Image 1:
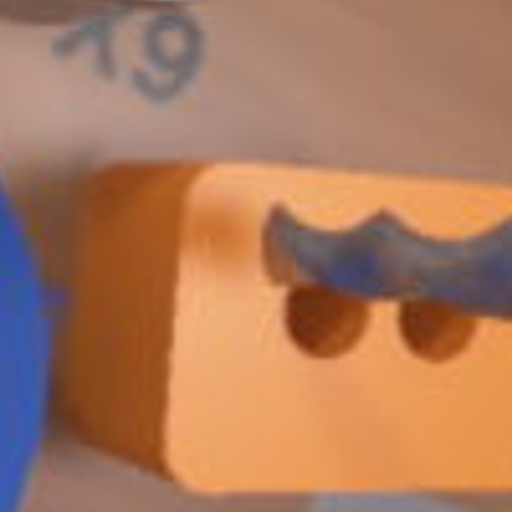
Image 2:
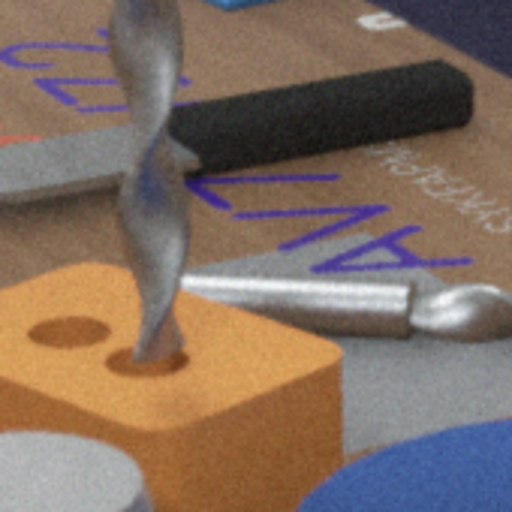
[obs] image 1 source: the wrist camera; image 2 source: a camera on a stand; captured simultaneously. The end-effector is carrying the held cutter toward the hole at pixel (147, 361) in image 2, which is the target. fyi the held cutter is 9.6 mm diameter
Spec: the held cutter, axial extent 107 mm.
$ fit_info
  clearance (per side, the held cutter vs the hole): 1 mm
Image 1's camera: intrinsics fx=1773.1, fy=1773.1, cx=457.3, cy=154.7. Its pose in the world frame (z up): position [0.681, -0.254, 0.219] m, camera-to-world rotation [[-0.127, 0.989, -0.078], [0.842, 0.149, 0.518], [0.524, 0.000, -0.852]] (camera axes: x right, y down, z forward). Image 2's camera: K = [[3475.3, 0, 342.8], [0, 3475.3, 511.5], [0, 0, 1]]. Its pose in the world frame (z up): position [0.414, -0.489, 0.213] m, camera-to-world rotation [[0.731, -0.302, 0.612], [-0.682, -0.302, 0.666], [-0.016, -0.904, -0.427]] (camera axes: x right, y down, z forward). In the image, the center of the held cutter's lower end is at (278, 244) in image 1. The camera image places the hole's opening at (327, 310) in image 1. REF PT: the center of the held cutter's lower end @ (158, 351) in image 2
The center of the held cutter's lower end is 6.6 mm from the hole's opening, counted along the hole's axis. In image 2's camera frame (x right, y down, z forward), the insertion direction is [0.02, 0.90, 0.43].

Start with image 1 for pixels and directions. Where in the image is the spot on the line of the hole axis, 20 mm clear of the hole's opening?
(413, 324)
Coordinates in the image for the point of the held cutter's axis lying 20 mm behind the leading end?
(364, 253)
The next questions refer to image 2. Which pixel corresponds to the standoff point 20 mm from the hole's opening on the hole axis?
(141, 220)
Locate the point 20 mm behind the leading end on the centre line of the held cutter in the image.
(152, 205)
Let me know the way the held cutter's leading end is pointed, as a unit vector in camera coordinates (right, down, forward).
[0.02, 0.90, 0.43]
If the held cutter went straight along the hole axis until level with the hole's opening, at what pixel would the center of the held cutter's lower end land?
(160, 398)
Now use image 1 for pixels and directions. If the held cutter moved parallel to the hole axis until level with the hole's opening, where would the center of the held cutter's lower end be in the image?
(252, 242)
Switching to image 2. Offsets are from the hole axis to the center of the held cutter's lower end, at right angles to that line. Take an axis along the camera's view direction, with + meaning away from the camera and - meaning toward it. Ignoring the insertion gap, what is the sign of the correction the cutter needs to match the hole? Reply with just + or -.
+
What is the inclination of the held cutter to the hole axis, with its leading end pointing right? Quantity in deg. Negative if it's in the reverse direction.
0.0
